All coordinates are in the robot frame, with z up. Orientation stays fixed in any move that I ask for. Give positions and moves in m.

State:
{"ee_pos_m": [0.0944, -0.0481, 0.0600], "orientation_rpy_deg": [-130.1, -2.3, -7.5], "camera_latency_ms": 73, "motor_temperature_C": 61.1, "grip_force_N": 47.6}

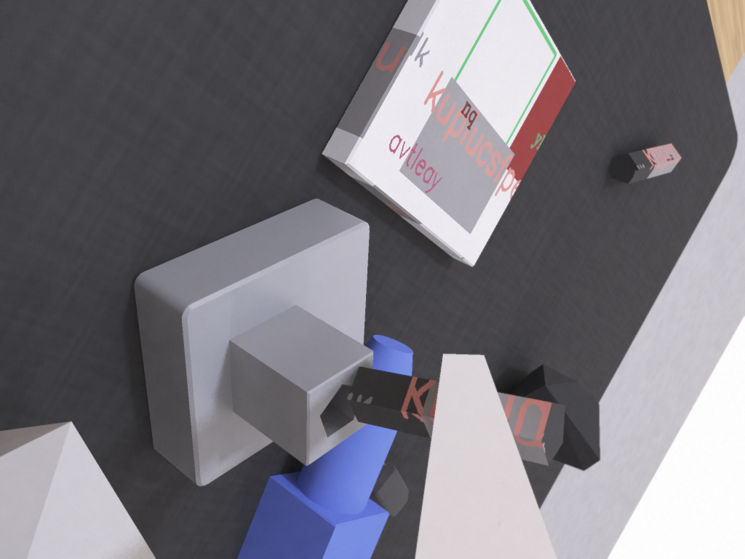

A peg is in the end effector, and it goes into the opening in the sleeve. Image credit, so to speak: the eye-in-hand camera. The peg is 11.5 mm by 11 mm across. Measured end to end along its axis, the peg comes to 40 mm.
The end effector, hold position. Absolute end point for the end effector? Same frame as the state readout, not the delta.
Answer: [0.0944, -0.0481, 0.0600]
